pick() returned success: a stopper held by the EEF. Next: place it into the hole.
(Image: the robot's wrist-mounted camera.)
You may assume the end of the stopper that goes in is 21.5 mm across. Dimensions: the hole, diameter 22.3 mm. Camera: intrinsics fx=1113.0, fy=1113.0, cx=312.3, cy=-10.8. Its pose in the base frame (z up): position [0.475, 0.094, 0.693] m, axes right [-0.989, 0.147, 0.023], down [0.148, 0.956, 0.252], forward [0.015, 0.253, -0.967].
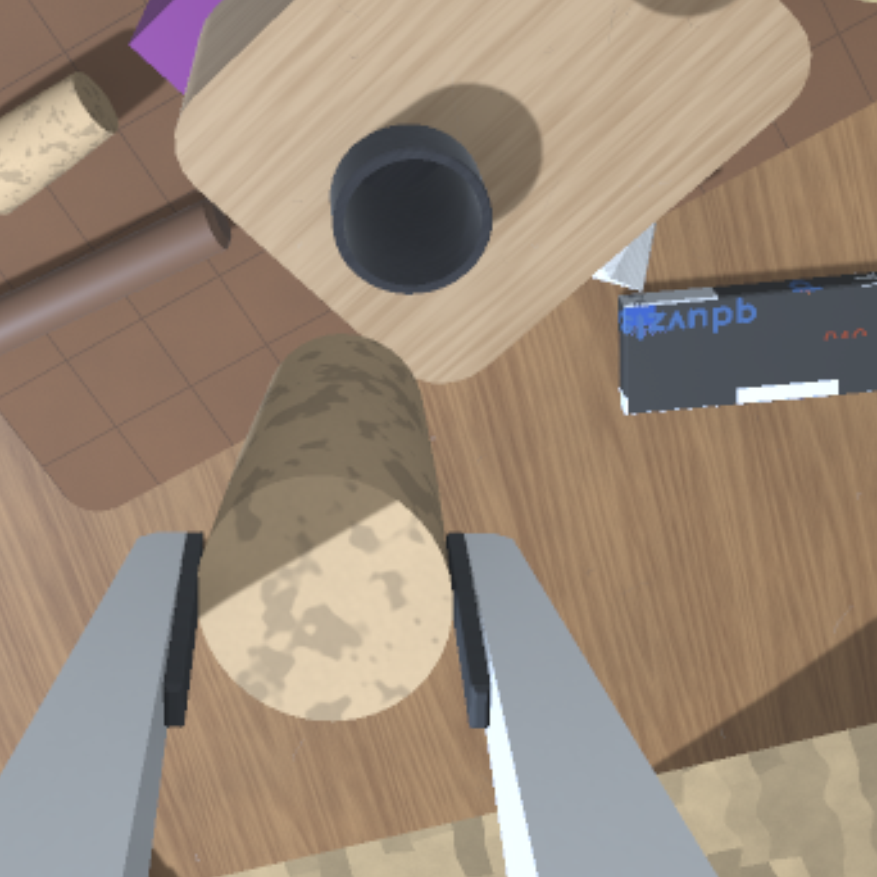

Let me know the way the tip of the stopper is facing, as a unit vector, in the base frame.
[-0.07, 0.19, -0.98]
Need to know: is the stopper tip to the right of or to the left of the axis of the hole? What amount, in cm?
Left, 1.35 cm
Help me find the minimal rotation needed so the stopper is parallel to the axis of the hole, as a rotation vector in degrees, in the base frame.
[-11, -4, 0]
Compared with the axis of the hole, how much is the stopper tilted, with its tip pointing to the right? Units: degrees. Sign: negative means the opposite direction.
+4.1
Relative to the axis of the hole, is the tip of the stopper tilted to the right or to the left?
Right
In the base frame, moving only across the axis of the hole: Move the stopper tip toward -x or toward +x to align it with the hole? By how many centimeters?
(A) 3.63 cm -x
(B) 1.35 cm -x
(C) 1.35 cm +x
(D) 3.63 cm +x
B
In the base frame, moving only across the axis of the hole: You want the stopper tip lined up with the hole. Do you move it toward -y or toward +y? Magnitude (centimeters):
+y, 0.02 cm
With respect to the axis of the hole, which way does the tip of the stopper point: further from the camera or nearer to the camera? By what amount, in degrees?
Further, 10.9 deg
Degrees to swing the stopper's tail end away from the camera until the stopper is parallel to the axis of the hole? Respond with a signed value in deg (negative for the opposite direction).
+10.9
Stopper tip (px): (344, 410)
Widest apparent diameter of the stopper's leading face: 158 px
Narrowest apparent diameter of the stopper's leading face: 150 px
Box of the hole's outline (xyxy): [344, 159, 481, 285]
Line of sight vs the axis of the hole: 27.2 deg
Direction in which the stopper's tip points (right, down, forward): [0.08, -0.08, 0.99]
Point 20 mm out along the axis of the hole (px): (428, 286)
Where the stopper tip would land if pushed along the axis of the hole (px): (330, 234)
